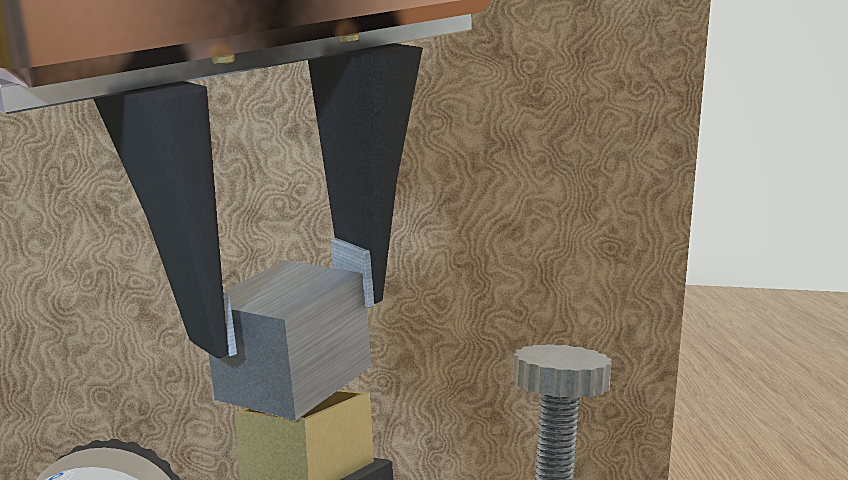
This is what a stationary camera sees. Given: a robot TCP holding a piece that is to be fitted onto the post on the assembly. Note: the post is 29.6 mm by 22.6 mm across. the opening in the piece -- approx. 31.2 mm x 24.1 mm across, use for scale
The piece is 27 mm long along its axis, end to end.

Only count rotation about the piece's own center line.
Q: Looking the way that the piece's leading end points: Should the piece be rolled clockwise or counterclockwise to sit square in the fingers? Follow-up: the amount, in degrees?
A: 20° clockwise
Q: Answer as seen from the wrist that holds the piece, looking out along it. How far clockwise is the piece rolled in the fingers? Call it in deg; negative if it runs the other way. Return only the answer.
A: -20
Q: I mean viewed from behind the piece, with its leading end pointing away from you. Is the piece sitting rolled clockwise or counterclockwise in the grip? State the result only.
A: counterclockwise
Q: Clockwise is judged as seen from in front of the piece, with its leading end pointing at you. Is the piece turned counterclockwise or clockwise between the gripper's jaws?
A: clockwise
